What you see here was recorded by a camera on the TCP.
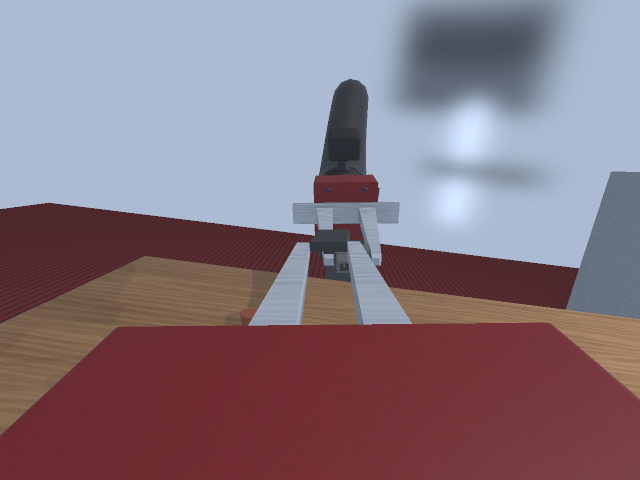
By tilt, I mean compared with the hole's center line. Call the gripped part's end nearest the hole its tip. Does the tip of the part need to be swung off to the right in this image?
No.
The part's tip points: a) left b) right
b
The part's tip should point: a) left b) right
a
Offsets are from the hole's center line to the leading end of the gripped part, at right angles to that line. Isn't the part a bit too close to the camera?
Yes
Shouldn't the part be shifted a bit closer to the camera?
No
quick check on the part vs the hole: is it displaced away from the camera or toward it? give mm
toward the camera, 29 mm
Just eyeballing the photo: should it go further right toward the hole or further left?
It should go further right.
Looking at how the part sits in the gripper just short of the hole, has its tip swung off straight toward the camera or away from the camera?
Its tip has swung 6° away from the camera.
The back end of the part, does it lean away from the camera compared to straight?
No
